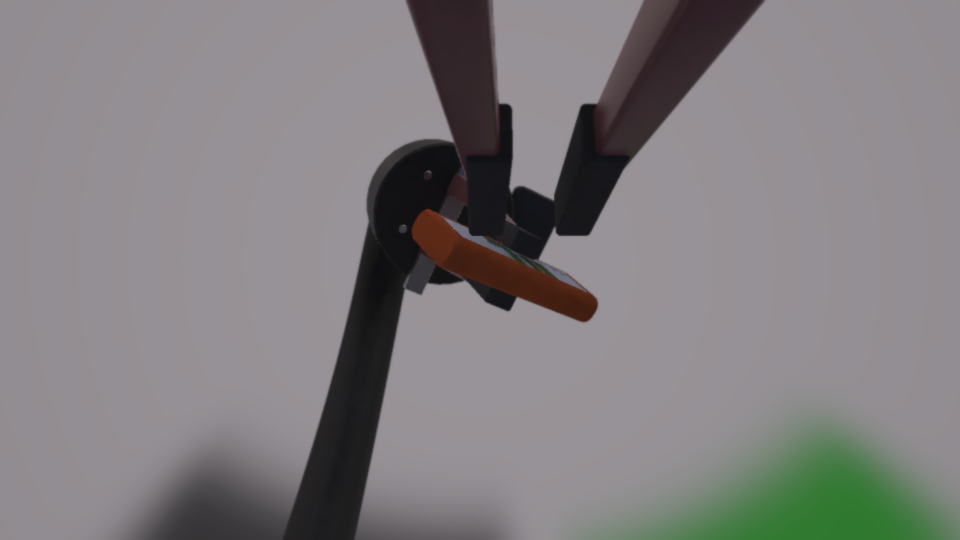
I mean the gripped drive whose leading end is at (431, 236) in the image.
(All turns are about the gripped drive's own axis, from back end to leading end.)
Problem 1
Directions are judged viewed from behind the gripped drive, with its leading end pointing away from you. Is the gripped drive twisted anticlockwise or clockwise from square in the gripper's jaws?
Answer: Anticlockwise
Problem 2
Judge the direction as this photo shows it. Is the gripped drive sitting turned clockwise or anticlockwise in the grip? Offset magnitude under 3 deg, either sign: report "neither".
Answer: Clockwise
